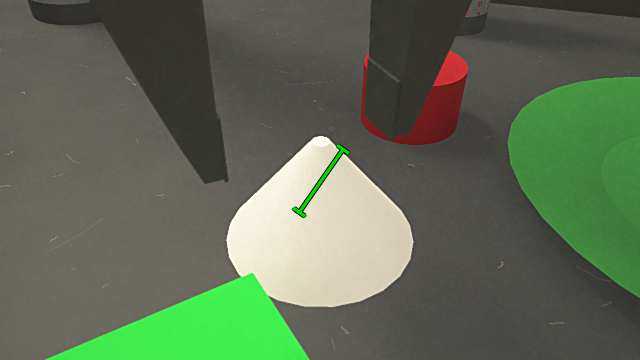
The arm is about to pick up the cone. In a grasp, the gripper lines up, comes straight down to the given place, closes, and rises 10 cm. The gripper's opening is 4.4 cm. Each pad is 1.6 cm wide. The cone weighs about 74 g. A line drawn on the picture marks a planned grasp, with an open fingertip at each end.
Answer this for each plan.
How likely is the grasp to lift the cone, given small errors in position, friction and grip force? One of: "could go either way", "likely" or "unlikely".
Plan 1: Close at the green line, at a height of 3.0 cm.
unlikely
